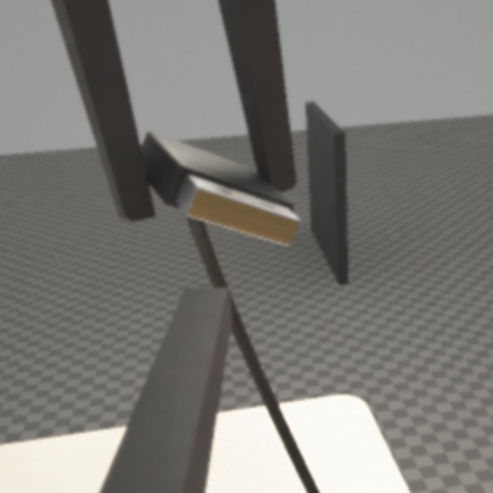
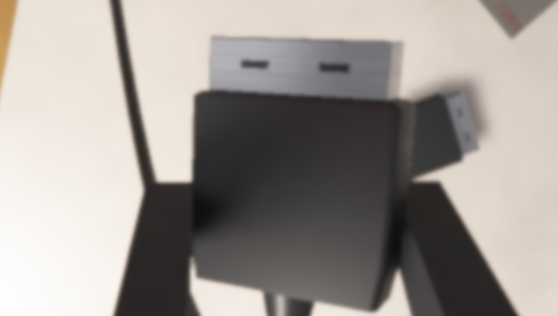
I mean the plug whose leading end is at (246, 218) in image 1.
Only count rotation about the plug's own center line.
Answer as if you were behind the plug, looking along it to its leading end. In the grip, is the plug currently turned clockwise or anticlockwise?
Anticlockwise
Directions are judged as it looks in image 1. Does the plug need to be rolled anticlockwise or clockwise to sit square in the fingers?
Anticlockwise
